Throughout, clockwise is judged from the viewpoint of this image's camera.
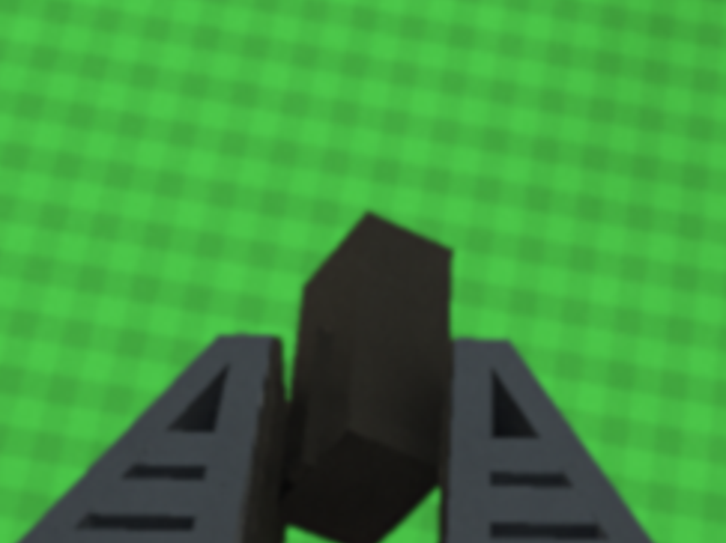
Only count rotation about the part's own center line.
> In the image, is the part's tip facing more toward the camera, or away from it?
Away
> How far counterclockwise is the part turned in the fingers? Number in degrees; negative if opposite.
-32
